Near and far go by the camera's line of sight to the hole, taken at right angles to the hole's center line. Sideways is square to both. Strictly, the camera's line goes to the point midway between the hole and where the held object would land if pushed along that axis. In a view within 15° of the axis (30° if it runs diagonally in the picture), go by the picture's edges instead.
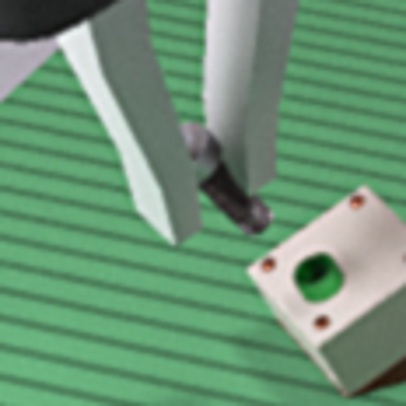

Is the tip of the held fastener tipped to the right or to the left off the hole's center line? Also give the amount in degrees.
11° right
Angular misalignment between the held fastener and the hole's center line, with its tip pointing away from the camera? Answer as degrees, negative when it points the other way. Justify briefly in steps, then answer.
Tip at (258, 222)
30 mm back along its center line: (194, 159)
If it were straight, that would be at (209, 143)
The difference has a component of 4.5 px nearer to the camera
At about 2.28 px/mm, that's 4.5 / 2.28 = 2.0 mm
Its rear end leans asin(2.0 / 30) = 4° that way, so its tip points further from the camera
=> 4
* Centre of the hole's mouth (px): (313, 270)
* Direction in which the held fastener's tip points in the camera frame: [0.42, 0.45, 0.78]
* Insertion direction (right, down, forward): [0.30, 0.60, 0.74]
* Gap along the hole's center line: 23.0 mm
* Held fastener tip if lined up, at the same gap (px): (279, 213)
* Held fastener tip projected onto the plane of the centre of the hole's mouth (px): (293, 278)
